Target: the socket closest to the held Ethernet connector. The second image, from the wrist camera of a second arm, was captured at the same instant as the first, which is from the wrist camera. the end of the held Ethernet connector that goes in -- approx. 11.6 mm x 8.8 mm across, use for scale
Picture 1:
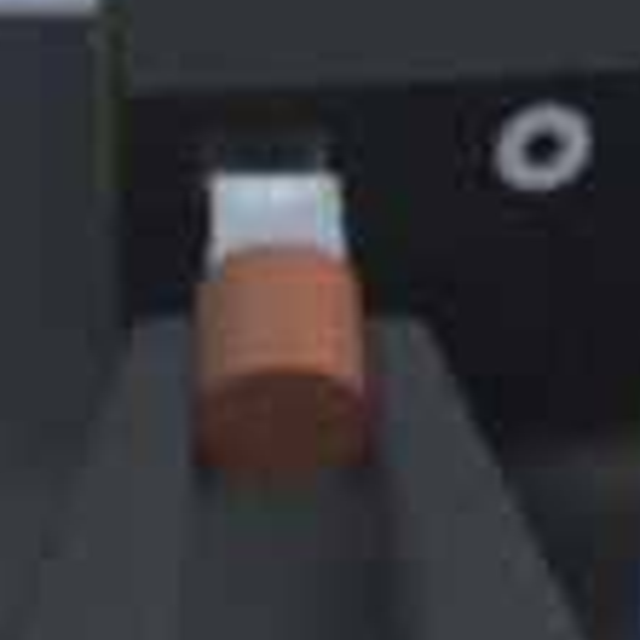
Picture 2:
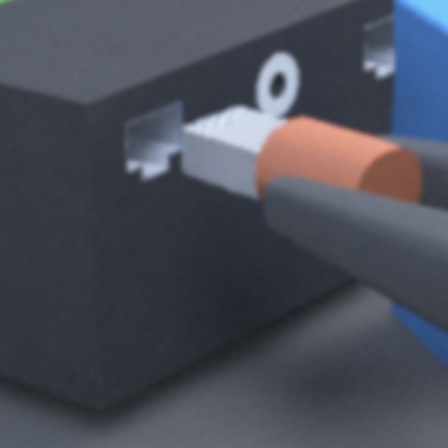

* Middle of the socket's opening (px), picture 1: [264, 163]
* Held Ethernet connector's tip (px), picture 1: [274, 204]
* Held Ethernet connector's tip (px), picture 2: [210, 138]
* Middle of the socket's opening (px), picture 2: [154, 137]
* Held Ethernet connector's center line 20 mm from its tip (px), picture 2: [313, 171]
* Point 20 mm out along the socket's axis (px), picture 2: [262, 164]
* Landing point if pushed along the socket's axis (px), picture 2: [152, 124]
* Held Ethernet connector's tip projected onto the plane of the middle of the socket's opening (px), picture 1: [261, 147]
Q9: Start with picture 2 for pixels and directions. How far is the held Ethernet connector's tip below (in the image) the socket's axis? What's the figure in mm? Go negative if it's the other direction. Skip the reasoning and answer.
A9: -1.7
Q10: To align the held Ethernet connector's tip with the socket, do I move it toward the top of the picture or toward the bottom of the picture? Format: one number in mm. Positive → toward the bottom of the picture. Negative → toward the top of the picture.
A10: 1.7
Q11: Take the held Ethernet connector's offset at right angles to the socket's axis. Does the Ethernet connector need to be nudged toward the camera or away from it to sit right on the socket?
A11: Away from it
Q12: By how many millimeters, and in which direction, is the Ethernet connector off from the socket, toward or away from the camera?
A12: 1.1 mm toward the camera
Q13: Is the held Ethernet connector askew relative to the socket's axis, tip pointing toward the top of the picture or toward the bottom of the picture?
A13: Up
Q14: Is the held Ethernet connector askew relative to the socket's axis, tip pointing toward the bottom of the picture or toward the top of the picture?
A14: Up
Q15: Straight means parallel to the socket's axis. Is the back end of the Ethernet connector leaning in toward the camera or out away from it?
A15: toward
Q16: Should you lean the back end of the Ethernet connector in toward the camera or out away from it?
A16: away
